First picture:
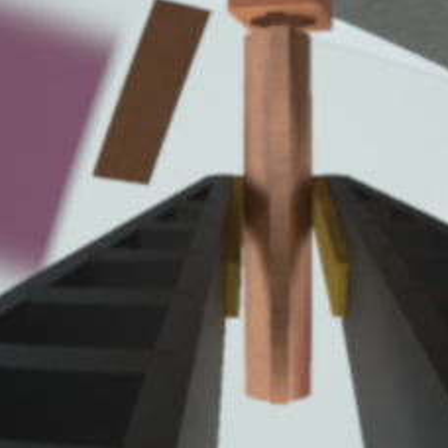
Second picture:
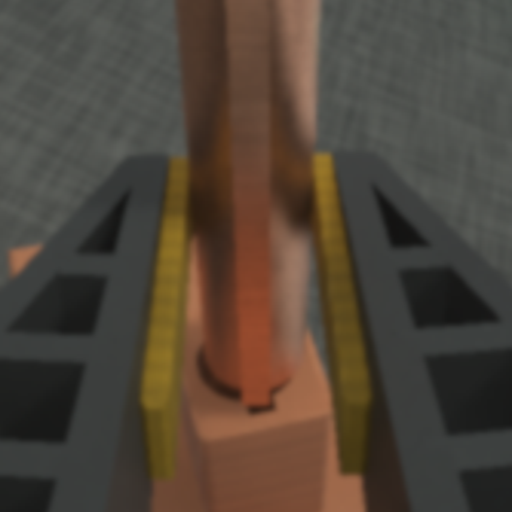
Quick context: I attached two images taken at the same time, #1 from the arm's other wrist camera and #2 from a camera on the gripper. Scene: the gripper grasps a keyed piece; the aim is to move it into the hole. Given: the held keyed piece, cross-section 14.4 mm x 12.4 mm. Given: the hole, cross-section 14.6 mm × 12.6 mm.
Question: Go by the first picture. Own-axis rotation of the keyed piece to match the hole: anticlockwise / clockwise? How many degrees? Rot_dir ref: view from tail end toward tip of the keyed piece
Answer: 13° anticlockwise
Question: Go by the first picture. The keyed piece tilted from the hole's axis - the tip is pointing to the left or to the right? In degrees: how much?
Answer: 0°
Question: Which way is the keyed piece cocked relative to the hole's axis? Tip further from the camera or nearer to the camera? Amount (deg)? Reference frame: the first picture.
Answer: 3° further
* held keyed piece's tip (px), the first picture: (277, 37)
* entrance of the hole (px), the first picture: (283, 22)
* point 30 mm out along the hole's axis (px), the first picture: (285, 183)
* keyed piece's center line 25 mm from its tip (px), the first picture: (278, 172)
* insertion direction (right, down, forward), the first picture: [-0.01, -1.00, -0.03]
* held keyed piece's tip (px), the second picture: (254, 348)
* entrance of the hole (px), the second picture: (246, 360)
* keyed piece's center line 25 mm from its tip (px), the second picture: (252, 231)
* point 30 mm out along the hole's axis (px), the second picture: (239, 209)
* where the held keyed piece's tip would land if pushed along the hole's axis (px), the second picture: (255, 361)
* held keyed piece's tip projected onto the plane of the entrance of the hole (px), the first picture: (277, 21)
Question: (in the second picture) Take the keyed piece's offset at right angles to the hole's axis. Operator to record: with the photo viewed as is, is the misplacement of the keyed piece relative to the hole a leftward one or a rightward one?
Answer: Rightward
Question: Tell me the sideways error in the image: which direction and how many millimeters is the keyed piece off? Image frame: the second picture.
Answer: Right, 1.1 mm
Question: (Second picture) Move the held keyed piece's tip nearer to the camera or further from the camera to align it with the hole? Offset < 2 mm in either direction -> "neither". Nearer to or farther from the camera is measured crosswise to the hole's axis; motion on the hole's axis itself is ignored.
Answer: neither
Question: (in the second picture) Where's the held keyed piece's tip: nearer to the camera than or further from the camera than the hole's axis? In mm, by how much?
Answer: 0.2 mm nearer
